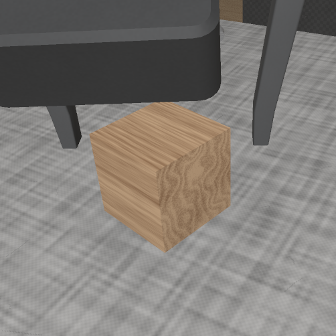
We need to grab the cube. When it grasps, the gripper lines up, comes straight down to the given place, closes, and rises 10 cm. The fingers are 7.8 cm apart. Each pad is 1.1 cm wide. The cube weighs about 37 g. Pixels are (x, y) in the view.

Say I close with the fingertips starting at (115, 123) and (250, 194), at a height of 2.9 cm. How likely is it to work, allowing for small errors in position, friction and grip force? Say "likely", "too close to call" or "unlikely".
likely
